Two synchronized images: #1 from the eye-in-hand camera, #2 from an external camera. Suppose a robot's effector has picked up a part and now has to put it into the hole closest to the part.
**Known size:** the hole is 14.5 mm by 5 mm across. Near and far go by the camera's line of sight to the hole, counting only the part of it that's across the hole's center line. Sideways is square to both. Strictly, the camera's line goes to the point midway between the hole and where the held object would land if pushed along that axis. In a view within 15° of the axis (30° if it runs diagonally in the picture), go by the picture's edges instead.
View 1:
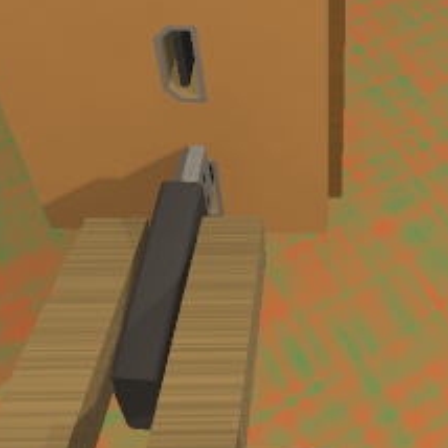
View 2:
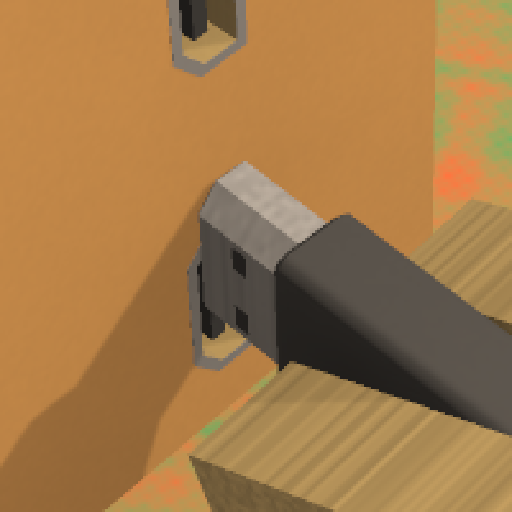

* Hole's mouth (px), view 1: (201, 189)
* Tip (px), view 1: (197, 170)
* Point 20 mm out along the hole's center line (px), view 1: (186, 282)
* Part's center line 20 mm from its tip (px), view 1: (175, 264)
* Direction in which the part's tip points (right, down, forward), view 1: [0.06, -0.73, 0.68]
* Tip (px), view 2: (222, 242)
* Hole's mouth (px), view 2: (224, 292)
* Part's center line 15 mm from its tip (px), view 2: (371, 359)
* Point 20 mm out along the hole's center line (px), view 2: (430, 440)
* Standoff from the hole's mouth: 0.3 mm
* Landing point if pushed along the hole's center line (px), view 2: (220, 240)
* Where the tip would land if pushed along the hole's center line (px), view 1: (197, 169)

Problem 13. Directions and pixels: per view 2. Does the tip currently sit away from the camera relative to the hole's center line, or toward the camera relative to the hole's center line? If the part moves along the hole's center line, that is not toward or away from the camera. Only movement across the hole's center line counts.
Toward

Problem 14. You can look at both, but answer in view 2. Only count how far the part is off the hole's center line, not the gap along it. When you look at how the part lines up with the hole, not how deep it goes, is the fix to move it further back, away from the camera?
Yes

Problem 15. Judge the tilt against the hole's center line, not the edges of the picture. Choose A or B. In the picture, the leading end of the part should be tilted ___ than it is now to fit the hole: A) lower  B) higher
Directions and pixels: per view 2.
A

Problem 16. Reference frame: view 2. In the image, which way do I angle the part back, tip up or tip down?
Tip down

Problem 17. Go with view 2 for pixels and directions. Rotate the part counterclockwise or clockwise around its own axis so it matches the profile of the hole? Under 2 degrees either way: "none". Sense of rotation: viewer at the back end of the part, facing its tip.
none

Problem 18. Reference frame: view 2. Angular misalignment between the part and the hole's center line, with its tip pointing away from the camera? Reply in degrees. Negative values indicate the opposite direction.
1

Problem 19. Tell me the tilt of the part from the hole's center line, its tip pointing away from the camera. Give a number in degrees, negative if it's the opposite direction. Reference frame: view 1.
-1
